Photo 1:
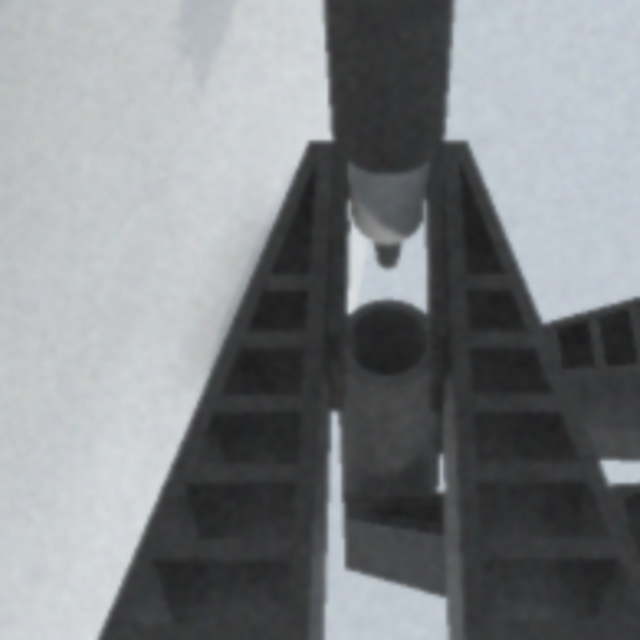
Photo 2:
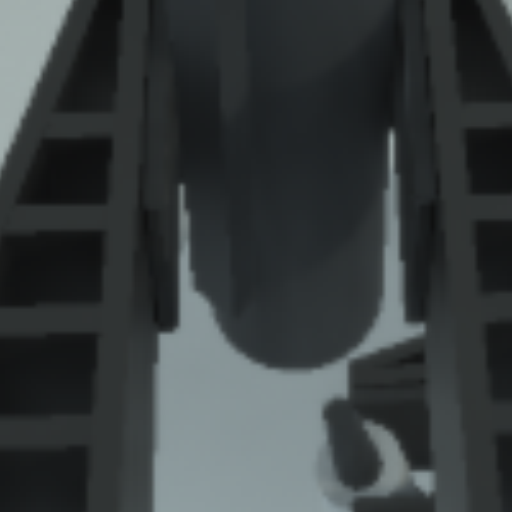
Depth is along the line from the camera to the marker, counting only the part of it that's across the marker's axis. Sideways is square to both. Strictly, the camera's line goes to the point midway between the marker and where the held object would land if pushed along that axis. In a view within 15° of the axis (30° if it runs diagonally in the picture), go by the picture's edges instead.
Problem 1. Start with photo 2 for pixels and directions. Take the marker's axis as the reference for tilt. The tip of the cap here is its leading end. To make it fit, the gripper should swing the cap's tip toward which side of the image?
Right
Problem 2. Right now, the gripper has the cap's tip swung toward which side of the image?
Left
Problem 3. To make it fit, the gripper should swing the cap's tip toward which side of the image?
Right
